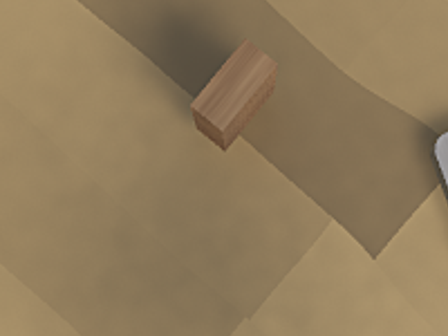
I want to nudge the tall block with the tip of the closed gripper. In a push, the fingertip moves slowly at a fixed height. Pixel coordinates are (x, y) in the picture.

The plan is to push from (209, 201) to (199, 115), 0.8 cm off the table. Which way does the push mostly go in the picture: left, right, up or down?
up

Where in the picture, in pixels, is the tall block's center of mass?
(234, 98)

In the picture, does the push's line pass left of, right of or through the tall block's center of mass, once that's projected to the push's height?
Left of it

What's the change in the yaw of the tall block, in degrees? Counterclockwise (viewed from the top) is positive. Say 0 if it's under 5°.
-23
